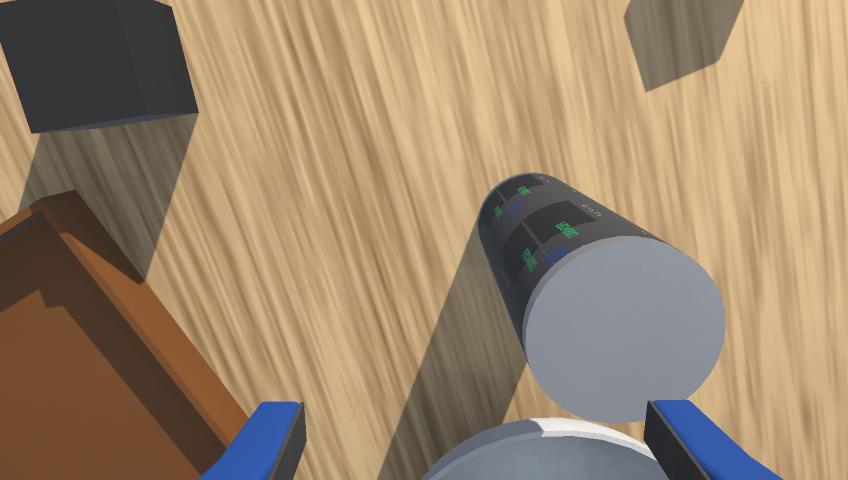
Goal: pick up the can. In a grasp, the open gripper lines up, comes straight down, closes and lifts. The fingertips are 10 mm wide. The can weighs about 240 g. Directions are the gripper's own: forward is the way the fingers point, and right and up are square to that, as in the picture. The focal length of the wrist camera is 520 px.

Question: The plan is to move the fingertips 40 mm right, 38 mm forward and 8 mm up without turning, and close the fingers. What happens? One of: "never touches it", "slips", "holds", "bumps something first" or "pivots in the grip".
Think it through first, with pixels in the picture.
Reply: Open fingertips: [476, 316] and [736, 315]
Their height above the table: 125 mm
Way in: clear.
The fingers overlap it by 9 mm from their tips.
Width at the pads: 52 mm
Once gripped, the pads press on it head-on.
Weight: about 240 g
Center of mass: [561, 262], 2 mm horizontally from the middle of where it's gripped
The pads can hold that.
Answer: holds

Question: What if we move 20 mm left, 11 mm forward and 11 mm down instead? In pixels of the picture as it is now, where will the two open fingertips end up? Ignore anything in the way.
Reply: [234, 435] and [536, 434]

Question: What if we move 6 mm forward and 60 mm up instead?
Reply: [292, 134] and [663, 131]

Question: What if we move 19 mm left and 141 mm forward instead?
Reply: [331, 246] and [484, 245]

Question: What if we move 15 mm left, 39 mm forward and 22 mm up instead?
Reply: [277, 268] and [541, 266]
